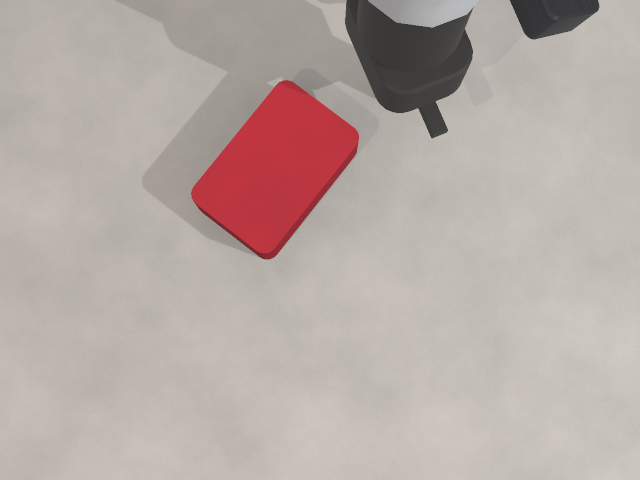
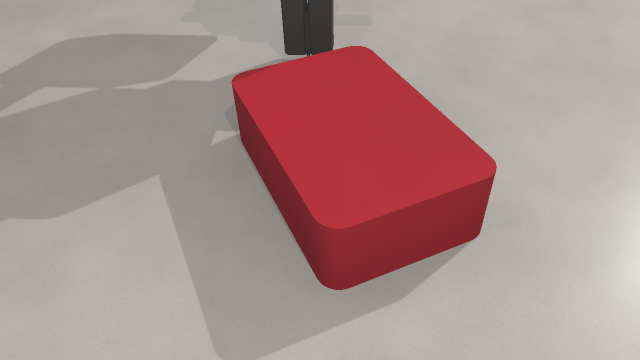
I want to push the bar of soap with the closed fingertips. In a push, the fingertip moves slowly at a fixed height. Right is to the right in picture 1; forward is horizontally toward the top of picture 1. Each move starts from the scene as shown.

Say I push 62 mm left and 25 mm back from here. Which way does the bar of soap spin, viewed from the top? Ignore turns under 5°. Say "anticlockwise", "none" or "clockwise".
anticlockwise

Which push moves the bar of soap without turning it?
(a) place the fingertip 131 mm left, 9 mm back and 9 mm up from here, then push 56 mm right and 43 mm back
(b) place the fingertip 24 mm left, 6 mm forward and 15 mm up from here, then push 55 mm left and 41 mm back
(a)

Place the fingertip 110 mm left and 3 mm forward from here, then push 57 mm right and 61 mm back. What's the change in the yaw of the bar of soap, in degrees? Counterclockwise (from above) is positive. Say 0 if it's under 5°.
-42

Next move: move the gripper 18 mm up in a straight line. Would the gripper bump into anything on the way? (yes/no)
no

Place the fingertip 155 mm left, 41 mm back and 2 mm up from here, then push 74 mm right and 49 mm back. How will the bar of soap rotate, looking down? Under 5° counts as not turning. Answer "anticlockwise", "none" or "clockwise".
anticlockwise

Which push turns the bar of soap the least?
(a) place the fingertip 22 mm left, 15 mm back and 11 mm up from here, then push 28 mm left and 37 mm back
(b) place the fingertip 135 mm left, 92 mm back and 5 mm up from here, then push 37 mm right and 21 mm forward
(b)

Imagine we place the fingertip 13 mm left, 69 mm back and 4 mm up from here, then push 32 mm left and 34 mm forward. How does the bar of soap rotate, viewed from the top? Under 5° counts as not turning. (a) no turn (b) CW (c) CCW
c

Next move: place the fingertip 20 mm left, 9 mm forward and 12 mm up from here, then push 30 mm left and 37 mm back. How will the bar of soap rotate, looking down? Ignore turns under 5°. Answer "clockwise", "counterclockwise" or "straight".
straight

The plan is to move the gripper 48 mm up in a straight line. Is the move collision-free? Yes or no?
Yes

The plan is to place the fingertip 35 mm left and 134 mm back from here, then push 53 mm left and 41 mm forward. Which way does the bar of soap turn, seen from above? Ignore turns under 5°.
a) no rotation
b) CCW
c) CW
c

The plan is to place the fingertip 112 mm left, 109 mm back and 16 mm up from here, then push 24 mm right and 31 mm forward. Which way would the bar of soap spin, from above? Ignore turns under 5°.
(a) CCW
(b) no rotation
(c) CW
b

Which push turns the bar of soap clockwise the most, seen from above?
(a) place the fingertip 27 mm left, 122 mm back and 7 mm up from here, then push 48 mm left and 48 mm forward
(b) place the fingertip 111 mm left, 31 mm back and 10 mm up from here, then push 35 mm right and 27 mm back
(a)
